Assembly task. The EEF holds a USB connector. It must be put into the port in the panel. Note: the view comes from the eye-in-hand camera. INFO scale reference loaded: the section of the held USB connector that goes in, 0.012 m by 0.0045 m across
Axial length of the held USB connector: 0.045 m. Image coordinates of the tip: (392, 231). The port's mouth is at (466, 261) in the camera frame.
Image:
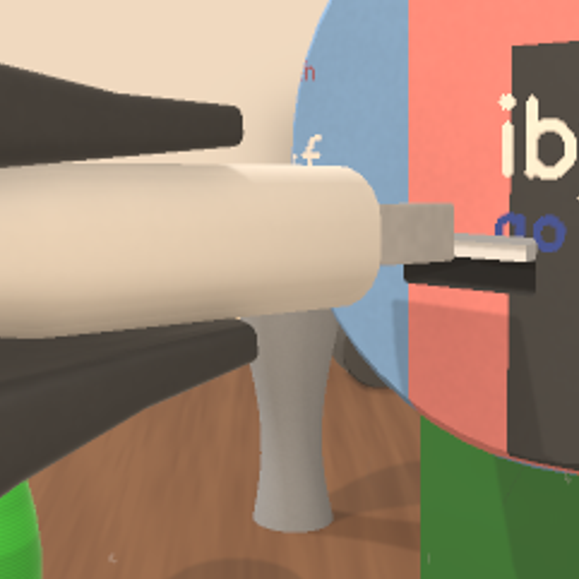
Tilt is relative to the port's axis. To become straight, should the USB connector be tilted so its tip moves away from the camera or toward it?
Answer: It should be tilted so its tip moves away from the camera.

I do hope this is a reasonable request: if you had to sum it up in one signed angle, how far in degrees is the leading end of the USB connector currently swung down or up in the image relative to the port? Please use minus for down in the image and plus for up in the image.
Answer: -5°

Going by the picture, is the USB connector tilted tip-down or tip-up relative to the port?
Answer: tip-down

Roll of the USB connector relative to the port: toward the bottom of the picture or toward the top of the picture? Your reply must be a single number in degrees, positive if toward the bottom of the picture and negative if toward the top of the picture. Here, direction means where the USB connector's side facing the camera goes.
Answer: -3

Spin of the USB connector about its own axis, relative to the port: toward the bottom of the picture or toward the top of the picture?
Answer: up

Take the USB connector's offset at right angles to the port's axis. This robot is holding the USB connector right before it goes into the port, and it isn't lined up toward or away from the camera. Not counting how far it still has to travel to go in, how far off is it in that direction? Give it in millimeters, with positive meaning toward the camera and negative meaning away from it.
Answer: -2 mm

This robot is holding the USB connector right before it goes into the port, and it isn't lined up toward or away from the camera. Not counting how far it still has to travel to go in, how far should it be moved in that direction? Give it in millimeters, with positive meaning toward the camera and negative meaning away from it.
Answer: +2 mm

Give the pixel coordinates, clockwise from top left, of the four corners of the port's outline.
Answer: (403, 229), (536, 238), (535, 297), (403, 282)

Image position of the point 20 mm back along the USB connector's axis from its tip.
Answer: (211, 239)

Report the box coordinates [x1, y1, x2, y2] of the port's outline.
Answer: [403, 229, 536, 297]

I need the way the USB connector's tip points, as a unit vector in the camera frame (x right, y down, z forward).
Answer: [0.80, -0.06, 0.59]

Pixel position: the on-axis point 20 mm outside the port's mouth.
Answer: (311, 297)

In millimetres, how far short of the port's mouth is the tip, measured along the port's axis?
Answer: 6 mm

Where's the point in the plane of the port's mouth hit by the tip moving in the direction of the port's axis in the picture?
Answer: (433, 223)

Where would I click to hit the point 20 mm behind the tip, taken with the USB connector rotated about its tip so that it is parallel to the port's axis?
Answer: (222, 263)

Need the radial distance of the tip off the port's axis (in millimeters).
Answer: 4

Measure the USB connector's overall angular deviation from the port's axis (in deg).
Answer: 5
